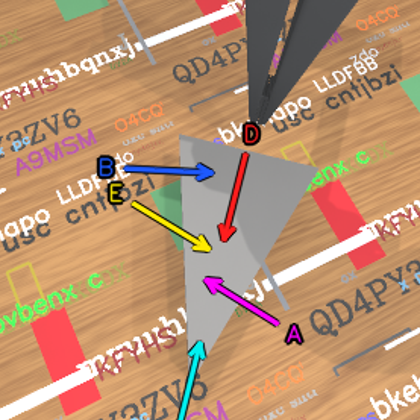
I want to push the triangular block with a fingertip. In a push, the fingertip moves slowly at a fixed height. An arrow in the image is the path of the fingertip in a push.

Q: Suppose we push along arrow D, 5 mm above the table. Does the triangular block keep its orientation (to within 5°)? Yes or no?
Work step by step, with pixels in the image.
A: The push goes from (245, 154) to (224, 239).
In the image, it goes mostly down.
The center of mass is at (225, 235). Projected to the push's height, it's at (222, 244).
The push's line passes through the center of mass.
Pushing down, through the center of mass, slides it with almost no turn.
Answer: Yes
